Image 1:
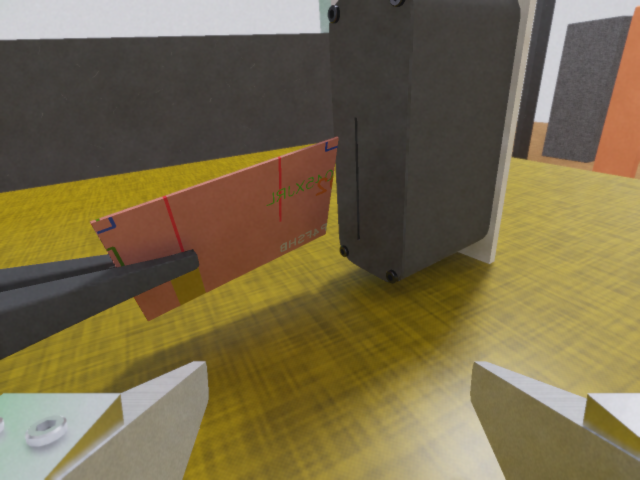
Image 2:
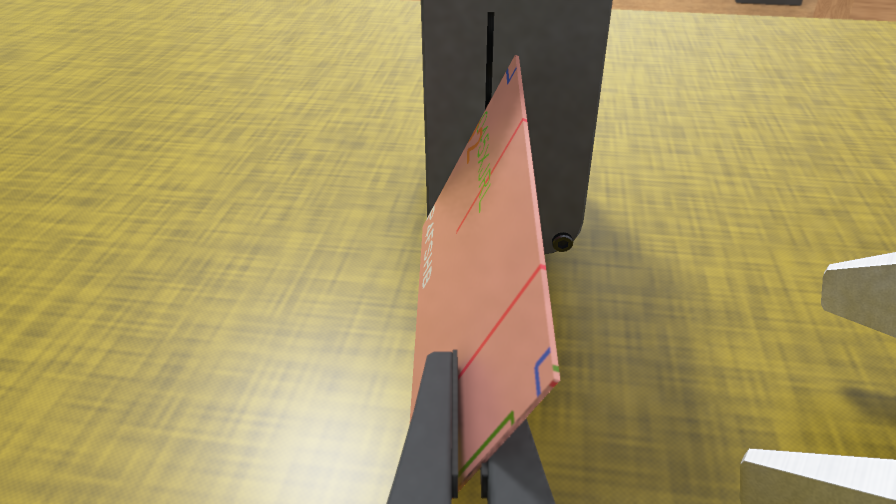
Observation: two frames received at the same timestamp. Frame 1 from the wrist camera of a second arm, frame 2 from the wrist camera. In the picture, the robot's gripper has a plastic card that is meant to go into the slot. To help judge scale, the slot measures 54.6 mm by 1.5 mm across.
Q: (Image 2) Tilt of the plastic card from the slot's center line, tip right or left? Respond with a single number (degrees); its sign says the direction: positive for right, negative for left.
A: 1
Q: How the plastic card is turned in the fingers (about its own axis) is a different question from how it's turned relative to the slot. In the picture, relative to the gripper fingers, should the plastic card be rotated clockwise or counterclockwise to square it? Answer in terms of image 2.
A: It should be rotated counterclockwise.
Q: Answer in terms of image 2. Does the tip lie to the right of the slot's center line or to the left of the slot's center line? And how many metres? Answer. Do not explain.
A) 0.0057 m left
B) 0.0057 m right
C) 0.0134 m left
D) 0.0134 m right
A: A
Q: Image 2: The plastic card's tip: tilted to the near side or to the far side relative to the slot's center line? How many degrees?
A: near side, 7°
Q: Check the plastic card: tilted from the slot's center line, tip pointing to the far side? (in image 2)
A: no
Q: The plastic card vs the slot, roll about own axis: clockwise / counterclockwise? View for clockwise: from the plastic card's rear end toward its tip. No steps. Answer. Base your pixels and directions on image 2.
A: clockwise
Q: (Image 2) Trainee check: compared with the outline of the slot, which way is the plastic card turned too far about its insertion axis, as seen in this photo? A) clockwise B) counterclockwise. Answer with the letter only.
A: A
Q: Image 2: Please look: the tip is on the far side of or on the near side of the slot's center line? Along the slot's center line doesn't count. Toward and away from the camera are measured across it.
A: far side
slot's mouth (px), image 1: (357, 183)
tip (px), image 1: (331, 191)
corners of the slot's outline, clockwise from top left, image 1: (354, 119), (357, 119), (359, 239), (357, 238)
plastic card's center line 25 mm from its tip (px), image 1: (282, 212)
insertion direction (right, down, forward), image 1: [0.81, -0.29, 0.50]
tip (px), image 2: (465, 149)
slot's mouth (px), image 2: (487, 121)
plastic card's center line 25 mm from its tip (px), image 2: (466, 216)
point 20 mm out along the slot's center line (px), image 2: (490, 159)
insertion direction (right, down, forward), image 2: [0.00, -0.59, 0.81]
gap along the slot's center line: 0.0103 m
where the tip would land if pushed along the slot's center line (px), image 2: (465, 130)
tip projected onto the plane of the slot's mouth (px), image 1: (349, 186)
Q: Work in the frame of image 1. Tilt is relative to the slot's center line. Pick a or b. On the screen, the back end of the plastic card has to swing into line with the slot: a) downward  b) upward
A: b
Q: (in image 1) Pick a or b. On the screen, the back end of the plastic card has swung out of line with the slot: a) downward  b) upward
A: a
